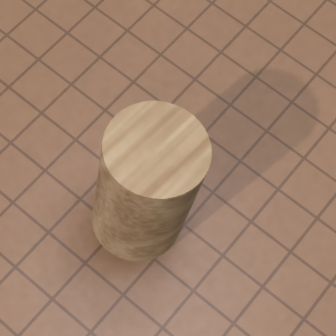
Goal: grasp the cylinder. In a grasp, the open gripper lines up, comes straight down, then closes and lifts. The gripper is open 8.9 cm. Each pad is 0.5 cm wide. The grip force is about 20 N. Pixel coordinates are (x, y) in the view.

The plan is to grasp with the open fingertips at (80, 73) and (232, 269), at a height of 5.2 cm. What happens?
It's held firmly, and lifts cleanly.
